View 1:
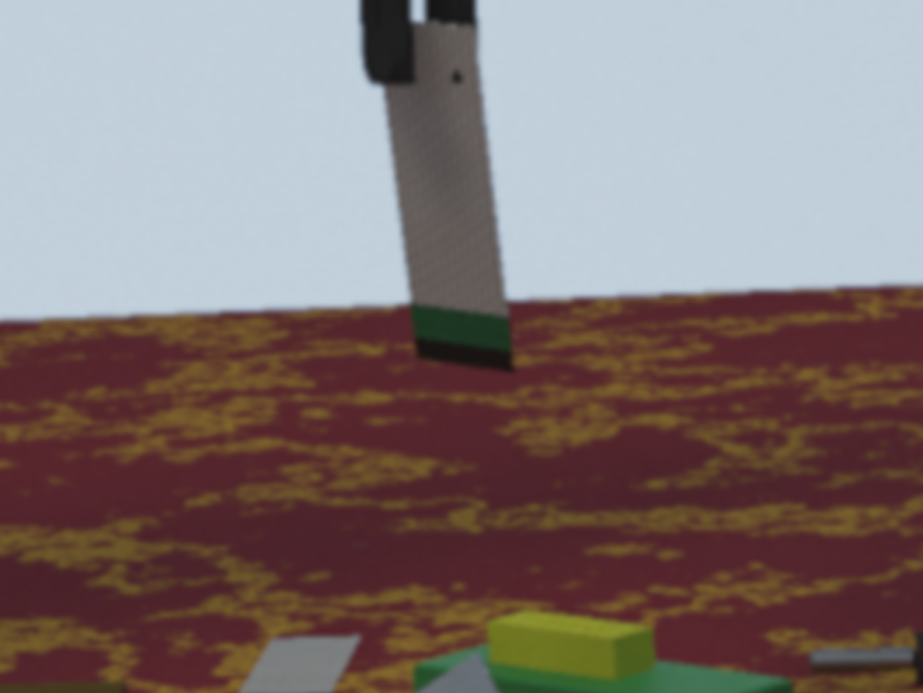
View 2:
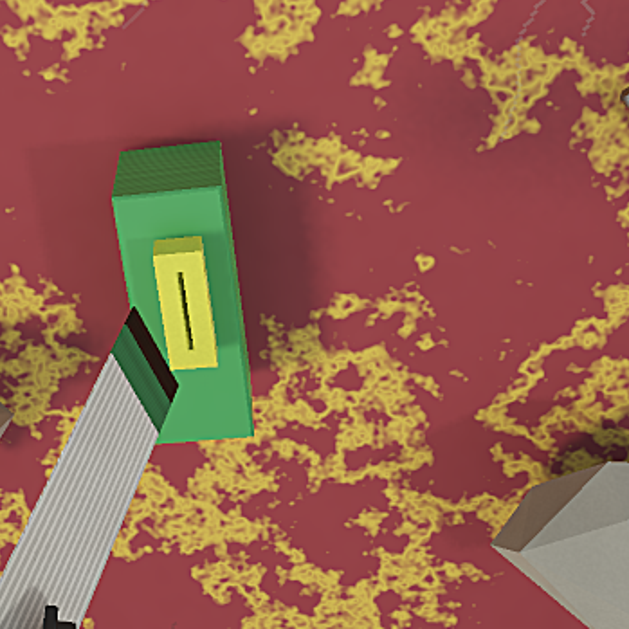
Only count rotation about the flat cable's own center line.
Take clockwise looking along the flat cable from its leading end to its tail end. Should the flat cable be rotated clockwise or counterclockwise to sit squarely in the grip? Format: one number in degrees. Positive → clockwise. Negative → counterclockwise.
-34
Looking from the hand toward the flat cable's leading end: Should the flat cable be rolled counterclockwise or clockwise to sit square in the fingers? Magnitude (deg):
Clockwise, 34 deg
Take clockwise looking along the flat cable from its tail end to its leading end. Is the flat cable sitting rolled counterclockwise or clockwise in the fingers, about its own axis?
Counterclockwise
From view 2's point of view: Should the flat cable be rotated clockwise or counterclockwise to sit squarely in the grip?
Clockwise
